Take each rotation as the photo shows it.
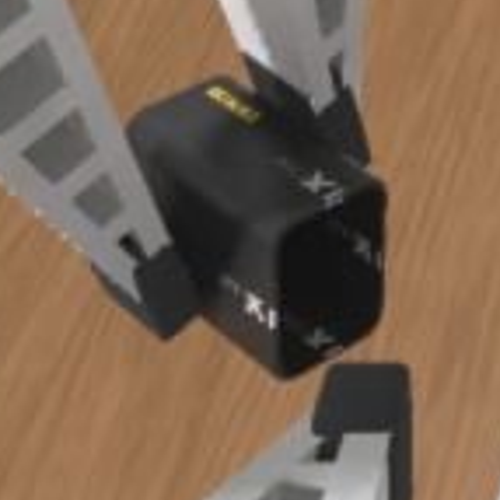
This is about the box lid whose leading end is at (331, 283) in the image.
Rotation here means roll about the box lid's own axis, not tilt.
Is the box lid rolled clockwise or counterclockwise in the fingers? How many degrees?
clockwise, 19°
